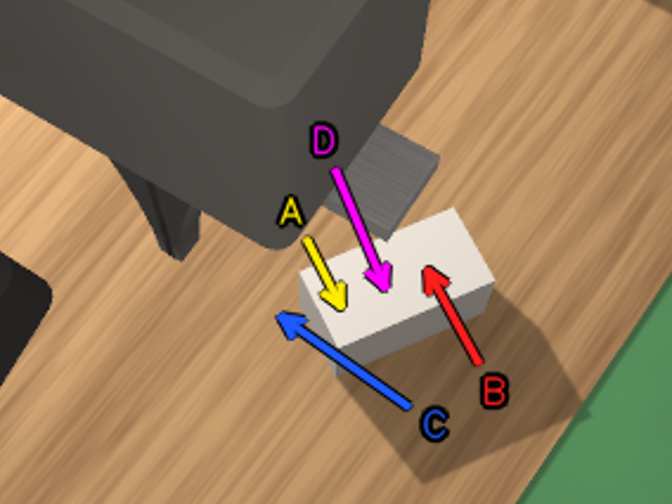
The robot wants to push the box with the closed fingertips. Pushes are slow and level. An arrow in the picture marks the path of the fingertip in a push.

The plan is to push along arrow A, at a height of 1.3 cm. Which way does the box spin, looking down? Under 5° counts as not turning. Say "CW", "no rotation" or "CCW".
CCW
